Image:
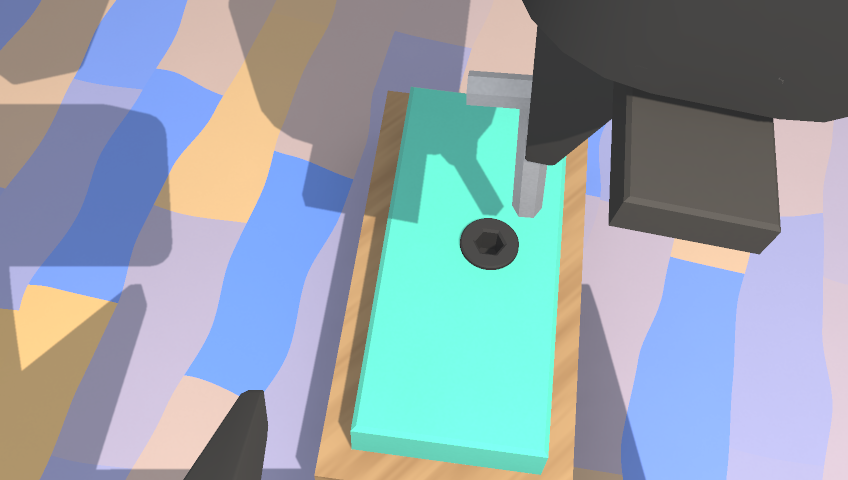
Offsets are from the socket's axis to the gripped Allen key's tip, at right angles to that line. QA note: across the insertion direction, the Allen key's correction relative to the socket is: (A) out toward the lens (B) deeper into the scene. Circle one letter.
B

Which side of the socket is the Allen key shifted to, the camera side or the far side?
The camera side, 2.2 mm.

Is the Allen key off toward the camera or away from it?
toward

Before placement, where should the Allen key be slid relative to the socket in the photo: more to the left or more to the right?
It should be slid more to the left.

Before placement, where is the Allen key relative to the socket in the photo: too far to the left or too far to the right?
It's too far to the right.

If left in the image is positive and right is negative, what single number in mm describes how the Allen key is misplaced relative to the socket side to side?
-7.1 mm

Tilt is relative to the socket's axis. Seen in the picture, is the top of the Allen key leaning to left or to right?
left
